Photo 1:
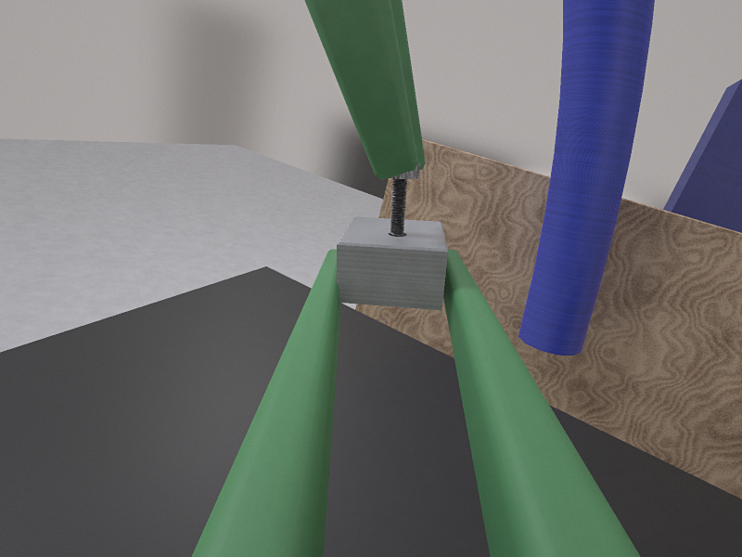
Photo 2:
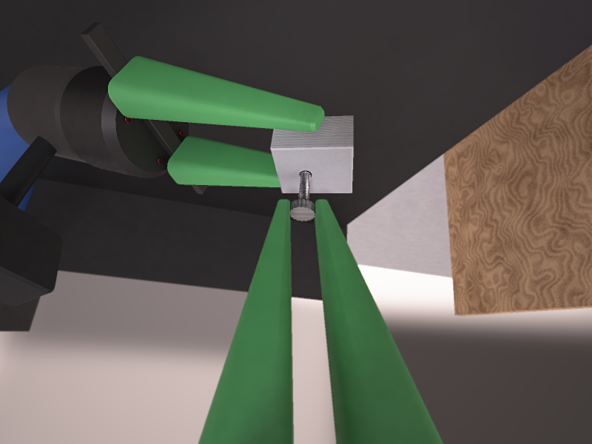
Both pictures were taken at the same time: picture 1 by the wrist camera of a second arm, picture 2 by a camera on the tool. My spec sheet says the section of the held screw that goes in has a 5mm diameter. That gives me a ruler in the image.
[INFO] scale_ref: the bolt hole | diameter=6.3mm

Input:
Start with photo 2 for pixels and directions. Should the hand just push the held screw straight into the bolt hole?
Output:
Yes. It's lined up and straight, so push it straight in.
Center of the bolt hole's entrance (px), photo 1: (397, 234)
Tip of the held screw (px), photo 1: (396, 233)
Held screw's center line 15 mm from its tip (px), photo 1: (399, 188)
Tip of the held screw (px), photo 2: (305, 174)
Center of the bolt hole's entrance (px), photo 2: (305, 174)
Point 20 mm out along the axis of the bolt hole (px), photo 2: (302, 208)
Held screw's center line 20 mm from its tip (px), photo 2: (302, 208)
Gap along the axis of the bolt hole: 0.2 mm
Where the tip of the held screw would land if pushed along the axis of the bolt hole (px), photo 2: (305, 174)
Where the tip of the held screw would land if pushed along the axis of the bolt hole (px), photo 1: (396, 234)
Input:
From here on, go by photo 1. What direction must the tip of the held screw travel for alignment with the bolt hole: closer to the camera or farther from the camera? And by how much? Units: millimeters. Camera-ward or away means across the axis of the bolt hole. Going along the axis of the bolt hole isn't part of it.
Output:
Closer, 0.1 mm
